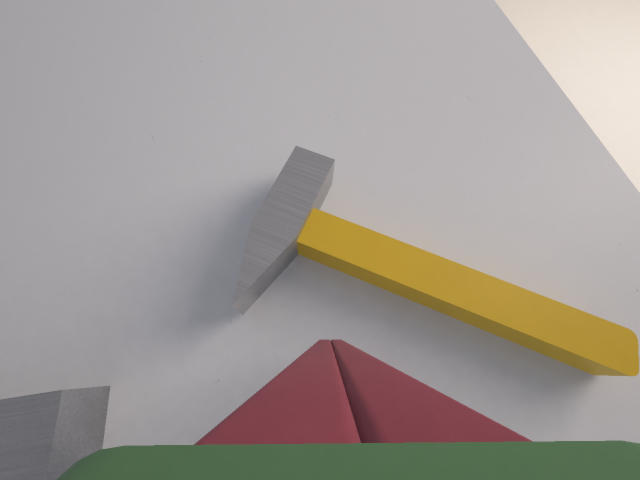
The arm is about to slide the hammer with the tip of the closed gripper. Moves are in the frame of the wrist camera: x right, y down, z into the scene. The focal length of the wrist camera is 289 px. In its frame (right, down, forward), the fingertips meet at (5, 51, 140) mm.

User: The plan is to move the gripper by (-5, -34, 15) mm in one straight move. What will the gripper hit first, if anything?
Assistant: Nothing

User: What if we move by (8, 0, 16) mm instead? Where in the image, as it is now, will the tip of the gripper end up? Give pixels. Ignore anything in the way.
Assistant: (344, 333)

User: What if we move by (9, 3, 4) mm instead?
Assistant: (348, 347)
